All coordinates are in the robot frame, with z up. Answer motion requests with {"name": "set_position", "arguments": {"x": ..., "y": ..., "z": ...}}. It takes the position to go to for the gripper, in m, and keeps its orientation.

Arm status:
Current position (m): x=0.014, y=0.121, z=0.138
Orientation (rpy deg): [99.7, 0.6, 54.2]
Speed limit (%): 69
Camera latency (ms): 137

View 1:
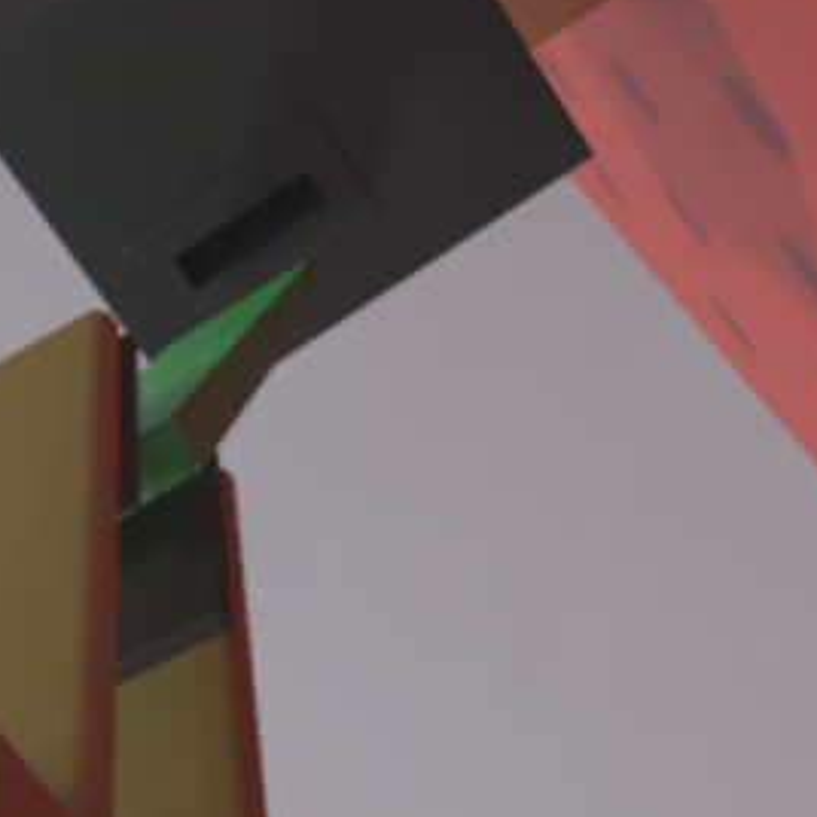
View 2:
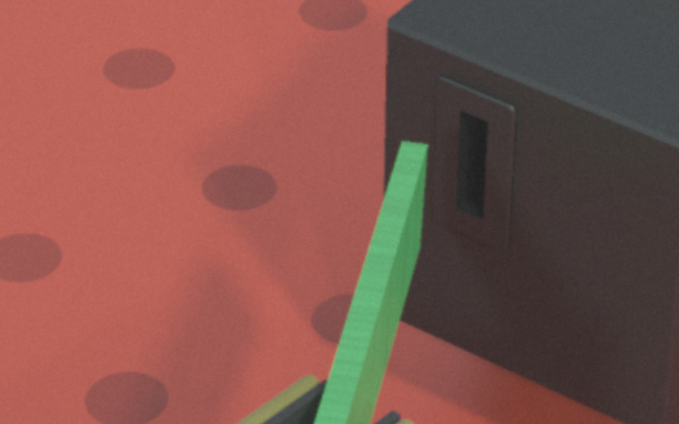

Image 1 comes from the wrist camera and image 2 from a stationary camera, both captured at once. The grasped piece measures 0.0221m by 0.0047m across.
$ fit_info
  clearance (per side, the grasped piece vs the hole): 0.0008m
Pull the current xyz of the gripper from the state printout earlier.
x=0.014, y=0.121, z=0.138
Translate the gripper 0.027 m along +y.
{"name": "set_position", "arguments": {"x": 0.014, "y": 0.148, "z": 0.138}}
